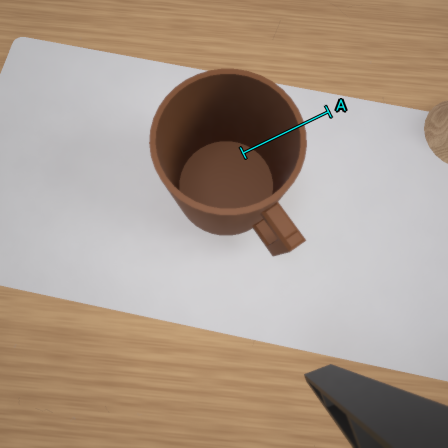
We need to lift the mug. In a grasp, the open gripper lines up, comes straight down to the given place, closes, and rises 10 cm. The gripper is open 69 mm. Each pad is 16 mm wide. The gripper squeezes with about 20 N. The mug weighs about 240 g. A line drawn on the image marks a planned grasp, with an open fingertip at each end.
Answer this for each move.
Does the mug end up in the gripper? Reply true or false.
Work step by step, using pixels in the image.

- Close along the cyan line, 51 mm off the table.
Open fingertips: (243, 153) and (328, 111)
Way in: clear.
The fingers overlap it by 35 mm from their tips.
Width at the pads: 4 mm
Once gripped, the pads press on it head-on.
Weight: about 240 g
Center of mass: (231, 177), 42 mm horizontally from the middle of where it's gripped
The pads can hold that.
Answer: true
